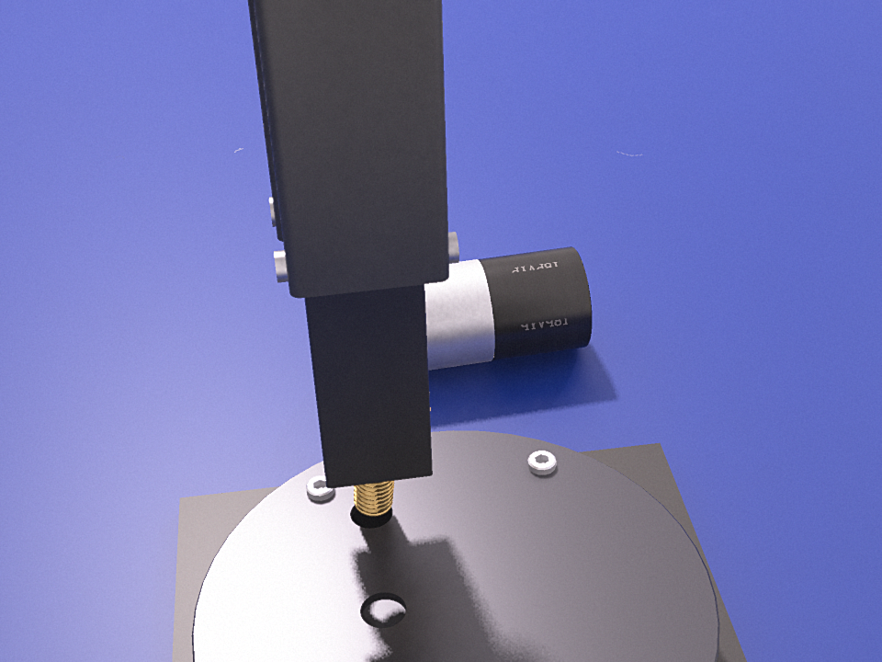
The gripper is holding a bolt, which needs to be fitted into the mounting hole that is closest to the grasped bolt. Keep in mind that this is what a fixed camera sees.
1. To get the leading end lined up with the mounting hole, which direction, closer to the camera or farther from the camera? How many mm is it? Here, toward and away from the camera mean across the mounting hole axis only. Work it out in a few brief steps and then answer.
Leading end at (373, 501), mounting hole at (371, 513)
Gap along the axis ≈ 3.5 mm
Pushed straight in, it lands at (374, 514)
Its miss has a component of 1.4 px closer to the camera
Scale that way ≈ 3.55 px/mm
Offset = 1.4 / 3.55 = 0.4 mm
Answer: farther, 0.4 mm
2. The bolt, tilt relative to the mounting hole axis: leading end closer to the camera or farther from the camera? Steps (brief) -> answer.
If it were straight, the bolt would be seen about 46° from end-on
It's seen about 39° from end-on
Its upper end leans 46 - 39 = 7° closer to the camera, so its leading end points farther from the camera
Answer: farther
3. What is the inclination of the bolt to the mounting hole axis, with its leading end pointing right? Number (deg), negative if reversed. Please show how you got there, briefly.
Leading end at (373, 501)
10 mm back along its center line: (374, 468)
If it were straight, that would be at (369, 464)
The difference has a component of 4.7 px right
At about 5.18 px/mm, that's 4.7 / 5.18 = 0.9 mm
Its upper end leans asin(0.9 / 10) = 5° that way, so its leading end points left
Answer: -5
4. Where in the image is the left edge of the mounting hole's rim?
(350, 515)
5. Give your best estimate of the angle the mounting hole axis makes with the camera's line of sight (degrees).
45°
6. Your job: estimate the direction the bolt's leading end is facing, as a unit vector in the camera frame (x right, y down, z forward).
[-0.07, 0.73, 0.69]
